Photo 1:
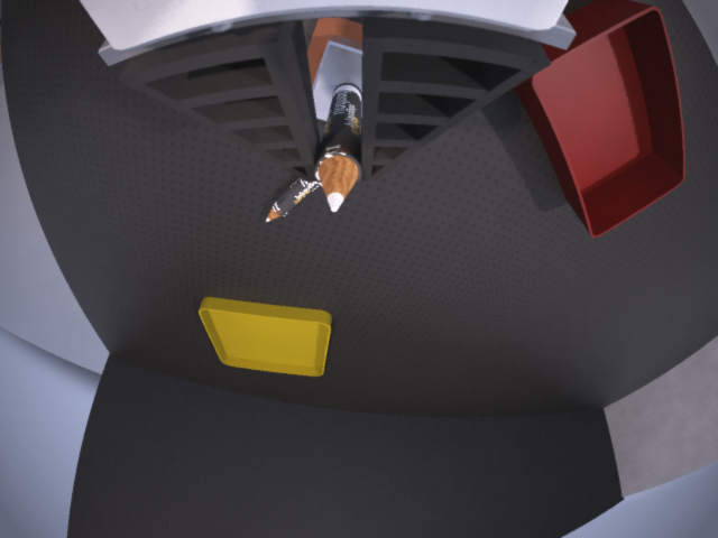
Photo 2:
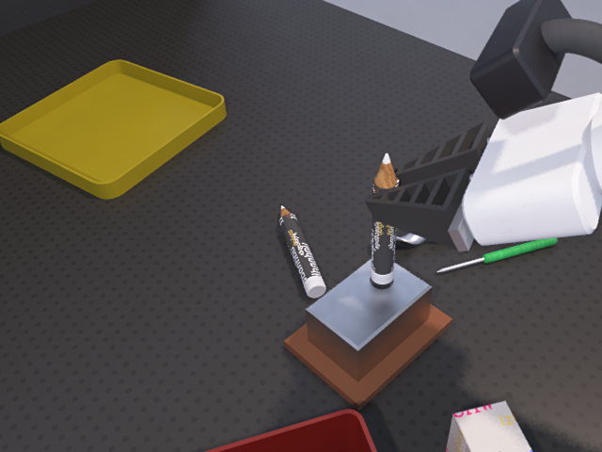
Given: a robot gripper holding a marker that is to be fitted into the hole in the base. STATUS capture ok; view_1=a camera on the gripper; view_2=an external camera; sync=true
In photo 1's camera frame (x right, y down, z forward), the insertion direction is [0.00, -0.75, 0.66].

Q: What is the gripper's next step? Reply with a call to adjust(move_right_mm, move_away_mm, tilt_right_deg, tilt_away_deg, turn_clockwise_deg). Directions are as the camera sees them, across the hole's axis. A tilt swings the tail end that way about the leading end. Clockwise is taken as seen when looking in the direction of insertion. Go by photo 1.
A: adjust(0.0, 0.3, 0, 0, 0)
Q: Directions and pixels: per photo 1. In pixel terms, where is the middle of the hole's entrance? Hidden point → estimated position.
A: [347, 96]
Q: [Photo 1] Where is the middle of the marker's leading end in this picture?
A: [347, 97]
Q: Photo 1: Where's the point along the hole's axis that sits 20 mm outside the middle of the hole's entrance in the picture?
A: [345, 107]
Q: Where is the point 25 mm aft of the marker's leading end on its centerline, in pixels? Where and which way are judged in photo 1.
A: [345, 112]
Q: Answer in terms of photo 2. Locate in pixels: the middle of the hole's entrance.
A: [381, 280]
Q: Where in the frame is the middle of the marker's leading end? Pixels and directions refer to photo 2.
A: [382, 276]
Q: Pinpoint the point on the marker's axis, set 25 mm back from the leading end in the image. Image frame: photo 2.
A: [383, 250]
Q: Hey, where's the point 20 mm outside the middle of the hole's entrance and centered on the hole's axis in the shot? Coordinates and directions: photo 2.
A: [382, 259]
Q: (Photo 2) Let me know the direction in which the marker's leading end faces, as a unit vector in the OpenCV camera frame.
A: [0.06, 0.73, 0.68]
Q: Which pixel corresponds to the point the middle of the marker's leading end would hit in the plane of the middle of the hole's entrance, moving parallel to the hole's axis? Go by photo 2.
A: [382, 280]
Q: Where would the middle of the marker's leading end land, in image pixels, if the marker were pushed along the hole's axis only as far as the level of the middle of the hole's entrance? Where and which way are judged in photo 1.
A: [347, 95]
